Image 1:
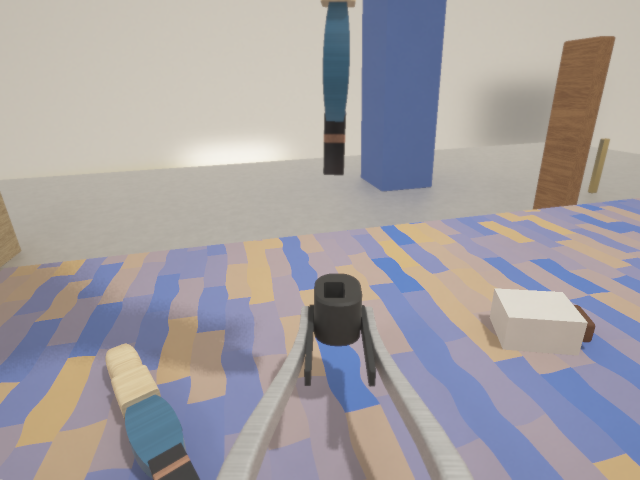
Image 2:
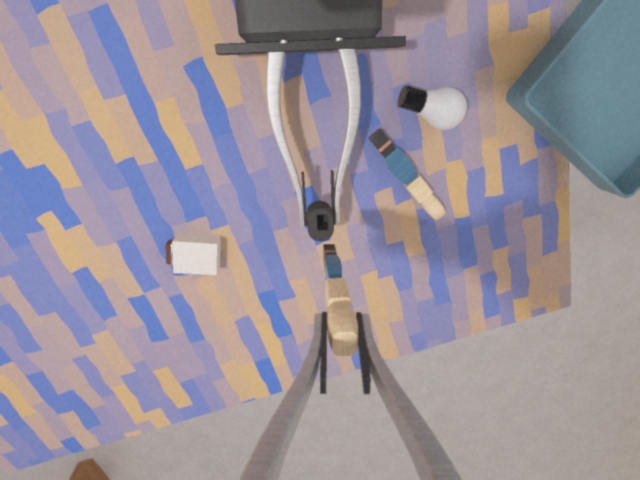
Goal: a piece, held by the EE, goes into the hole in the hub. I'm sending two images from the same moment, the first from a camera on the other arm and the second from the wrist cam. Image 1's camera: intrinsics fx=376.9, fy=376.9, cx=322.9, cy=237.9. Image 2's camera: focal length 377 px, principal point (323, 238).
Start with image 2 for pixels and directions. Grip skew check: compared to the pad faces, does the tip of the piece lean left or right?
left

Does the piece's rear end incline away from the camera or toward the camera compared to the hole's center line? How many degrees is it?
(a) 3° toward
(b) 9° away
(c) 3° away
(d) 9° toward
a

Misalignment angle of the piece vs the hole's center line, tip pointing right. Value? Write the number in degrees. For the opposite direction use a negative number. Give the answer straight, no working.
0

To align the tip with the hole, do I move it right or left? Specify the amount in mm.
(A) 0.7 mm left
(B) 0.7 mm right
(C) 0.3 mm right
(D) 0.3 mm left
A

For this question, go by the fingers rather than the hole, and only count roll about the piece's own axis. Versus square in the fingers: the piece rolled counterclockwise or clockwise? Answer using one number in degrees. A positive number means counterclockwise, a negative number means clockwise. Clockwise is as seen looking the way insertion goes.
0

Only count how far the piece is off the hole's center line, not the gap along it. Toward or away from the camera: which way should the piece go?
Toward the camera

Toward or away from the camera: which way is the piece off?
Away from the camera
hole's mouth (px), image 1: (334, 289)
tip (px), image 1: (333, 171)
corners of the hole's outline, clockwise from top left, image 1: (324, 282), (344, 282), (345, 298), (323, 298)
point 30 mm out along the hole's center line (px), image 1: (335, 219)
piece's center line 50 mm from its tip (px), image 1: (338, 10)
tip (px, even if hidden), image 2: (328, 252)
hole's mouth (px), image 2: (322, 222)
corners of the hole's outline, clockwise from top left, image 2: (316, 214), (327, 213), (328, 230), (317, 230)
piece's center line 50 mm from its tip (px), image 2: (335, 290)
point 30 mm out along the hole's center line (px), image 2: (325, 238)
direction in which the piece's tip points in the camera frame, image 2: [-0.05, -0.34, 0.94]
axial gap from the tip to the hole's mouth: 47.9 mm
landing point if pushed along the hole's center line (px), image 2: (324, 224)
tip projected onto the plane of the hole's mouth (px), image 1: (331, 287)

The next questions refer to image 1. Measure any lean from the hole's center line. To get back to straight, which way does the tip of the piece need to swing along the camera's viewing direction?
Toward the camera

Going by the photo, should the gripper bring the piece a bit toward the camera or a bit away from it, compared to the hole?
A bit toward the camera, 2.0 mm.

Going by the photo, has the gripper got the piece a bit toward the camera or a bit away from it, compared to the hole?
A bit away from the camera, 2.0 mm.
